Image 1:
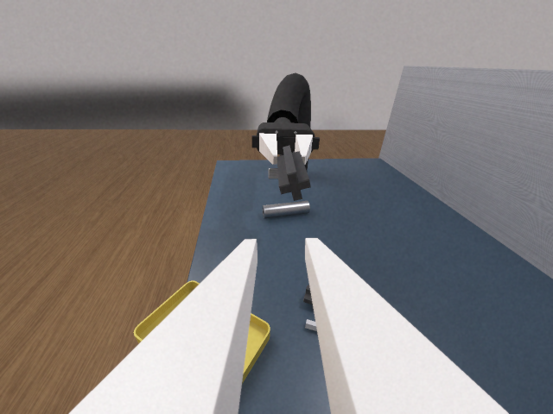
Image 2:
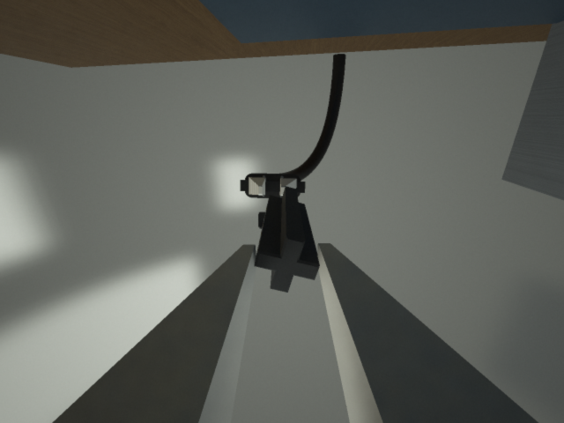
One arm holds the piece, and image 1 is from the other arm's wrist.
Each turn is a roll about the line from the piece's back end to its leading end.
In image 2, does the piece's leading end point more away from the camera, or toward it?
away
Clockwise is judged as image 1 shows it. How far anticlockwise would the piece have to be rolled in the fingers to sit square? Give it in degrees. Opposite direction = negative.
-16.3
